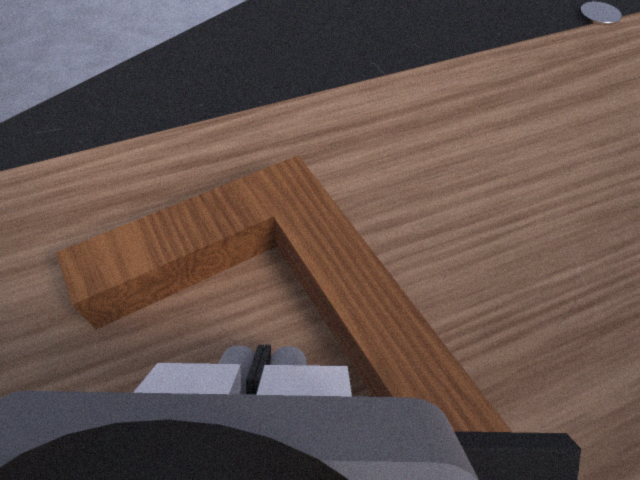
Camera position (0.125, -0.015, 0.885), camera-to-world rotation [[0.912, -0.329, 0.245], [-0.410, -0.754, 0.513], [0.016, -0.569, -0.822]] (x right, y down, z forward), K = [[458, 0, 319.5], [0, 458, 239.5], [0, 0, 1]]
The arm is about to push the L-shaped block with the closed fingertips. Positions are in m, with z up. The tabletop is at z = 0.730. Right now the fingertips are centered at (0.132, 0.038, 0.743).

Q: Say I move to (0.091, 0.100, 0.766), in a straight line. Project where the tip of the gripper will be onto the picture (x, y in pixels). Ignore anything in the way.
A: (73, 214)

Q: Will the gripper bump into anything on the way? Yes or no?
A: No

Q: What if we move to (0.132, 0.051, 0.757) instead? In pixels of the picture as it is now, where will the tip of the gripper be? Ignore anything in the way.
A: (245, 304)

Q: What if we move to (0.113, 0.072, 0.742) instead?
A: (178, 295)

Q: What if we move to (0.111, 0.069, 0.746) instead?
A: (172, 297)

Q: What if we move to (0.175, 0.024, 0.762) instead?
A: (415, 321)

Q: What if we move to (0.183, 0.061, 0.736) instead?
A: (370, 260)
